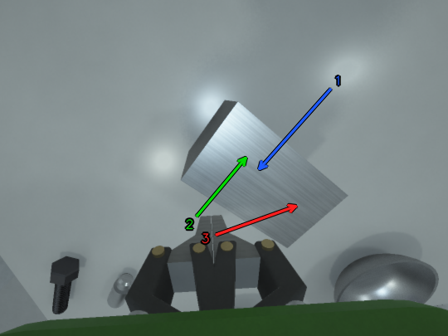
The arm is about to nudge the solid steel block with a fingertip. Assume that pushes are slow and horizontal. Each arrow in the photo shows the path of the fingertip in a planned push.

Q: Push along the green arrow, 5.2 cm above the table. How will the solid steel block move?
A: It slides, and turns clockwise by about 40° (seen from above).
